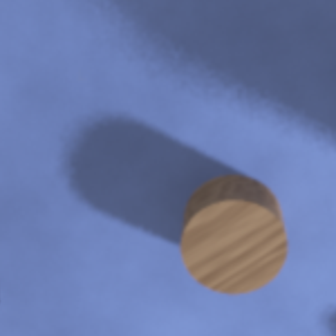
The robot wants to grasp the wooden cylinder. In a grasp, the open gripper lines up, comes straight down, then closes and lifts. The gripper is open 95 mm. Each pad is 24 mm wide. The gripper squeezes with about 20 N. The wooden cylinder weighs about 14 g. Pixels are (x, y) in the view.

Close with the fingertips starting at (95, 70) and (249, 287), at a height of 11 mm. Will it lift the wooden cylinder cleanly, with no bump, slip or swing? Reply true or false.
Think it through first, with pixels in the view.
Way in: clear.
The fingers overlap it by 12 mm from their tips.
Width at the pads: 34 mm
Once gripped, the pads press on it head-on.
Weight: about 14 g
Center of mass: (233, 233), 7 mm horizontally from the middle of where it's gripped
The pads can hold that.
Answer: true
